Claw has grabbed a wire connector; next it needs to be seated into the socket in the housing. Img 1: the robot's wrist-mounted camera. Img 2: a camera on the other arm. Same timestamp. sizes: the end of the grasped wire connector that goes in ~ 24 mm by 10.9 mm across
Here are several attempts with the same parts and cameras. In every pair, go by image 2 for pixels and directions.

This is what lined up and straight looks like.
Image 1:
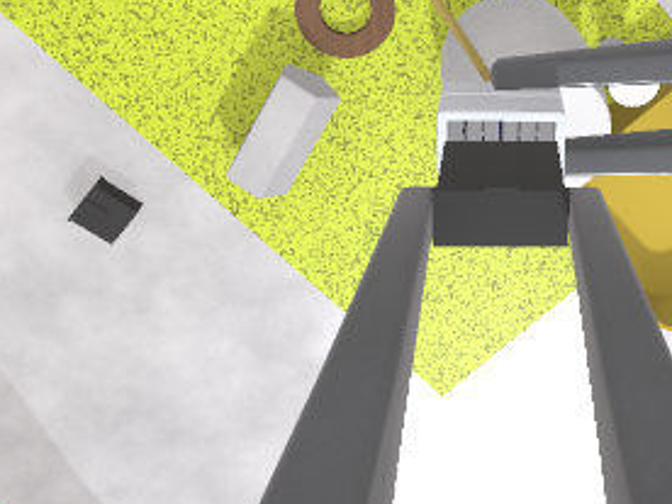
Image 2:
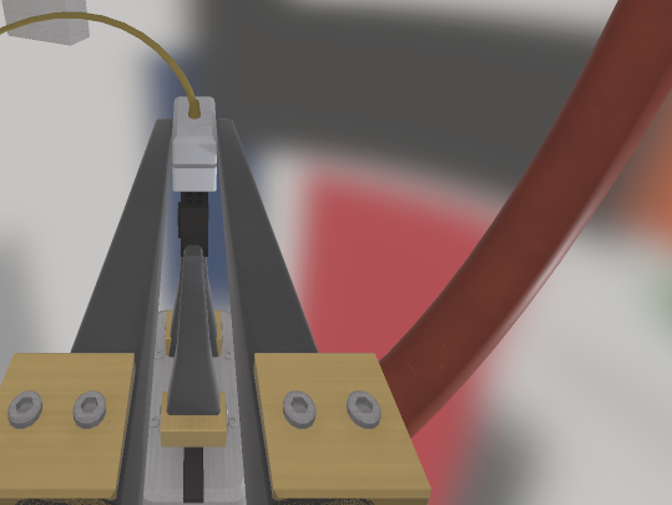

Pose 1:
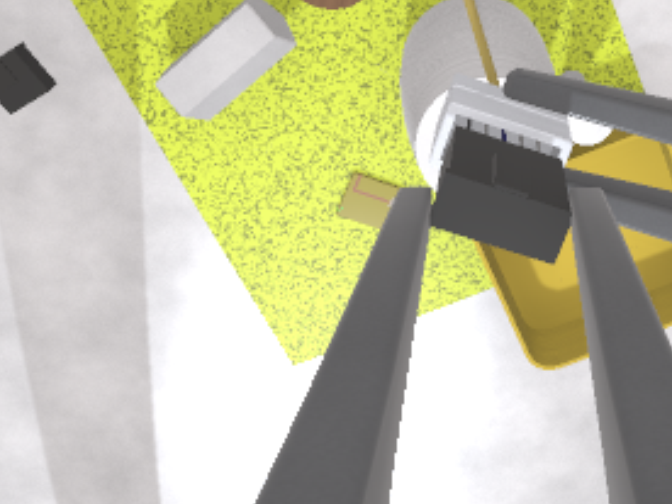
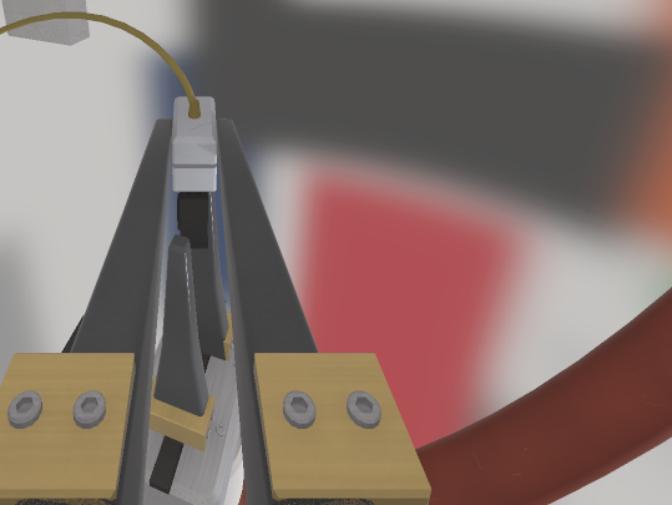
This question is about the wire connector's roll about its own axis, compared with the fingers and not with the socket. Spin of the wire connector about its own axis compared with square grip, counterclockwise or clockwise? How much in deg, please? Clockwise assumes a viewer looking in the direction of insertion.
clockwise, 19°
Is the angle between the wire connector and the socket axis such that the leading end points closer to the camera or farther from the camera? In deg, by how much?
0°
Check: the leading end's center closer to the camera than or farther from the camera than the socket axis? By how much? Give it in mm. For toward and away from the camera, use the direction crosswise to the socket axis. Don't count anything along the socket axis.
0 mm
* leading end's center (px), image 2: x=193, y=177
